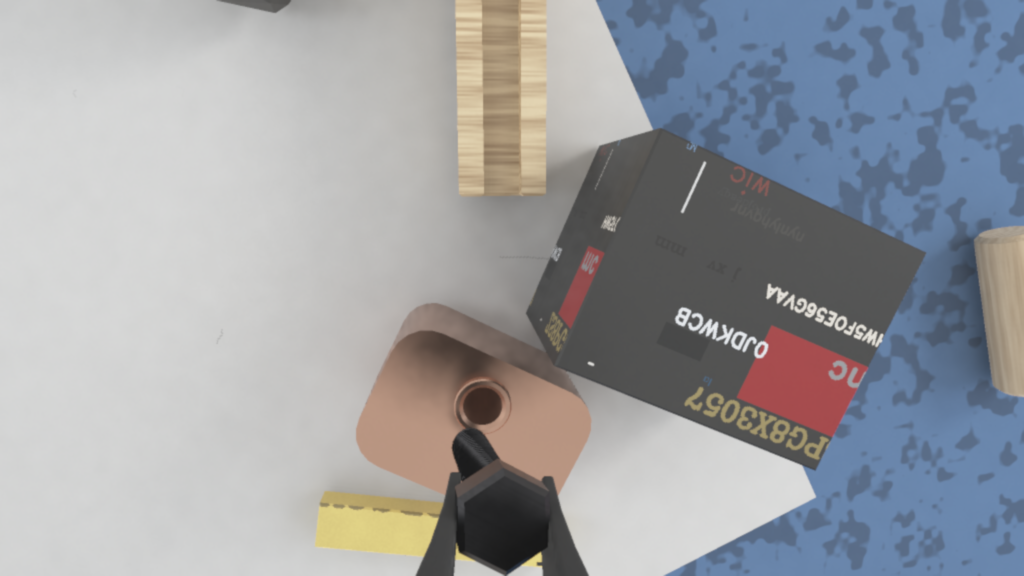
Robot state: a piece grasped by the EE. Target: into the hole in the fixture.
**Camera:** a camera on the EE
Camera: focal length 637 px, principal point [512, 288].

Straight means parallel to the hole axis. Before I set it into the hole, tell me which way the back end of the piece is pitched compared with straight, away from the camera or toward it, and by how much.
Toward the camera by 11°

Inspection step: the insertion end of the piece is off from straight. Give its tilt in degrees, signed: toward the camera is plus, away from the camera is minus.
-11°

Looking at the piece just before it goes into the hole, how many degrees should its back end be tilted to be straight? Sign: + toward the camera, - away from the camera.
-11°

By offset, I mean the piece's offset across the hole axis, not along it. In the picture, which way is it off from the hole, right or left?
left

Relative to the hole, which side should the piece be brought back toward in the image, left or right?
Right

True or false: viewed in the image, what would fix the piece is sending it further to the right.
True

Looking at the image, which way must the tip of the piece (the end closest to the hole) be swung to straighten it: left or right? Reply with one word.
right

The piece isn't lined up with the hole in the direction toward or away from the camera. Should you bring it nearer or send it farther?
Nearer

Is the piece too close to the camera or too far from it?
Too far
